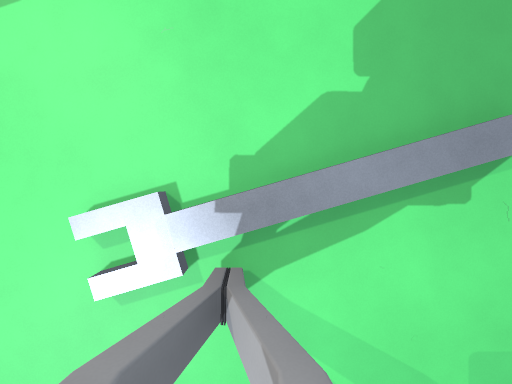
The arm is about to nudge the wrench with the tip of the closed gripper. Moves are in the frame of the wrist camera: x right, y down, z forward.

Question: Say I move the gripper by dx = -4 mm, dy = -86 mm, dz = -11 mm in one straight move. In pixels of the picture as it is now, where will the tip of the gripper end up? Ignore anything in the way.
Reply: (217, 101)

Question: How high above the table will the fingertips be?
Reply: 13 mm

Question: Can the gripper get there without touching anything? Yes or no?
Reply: No
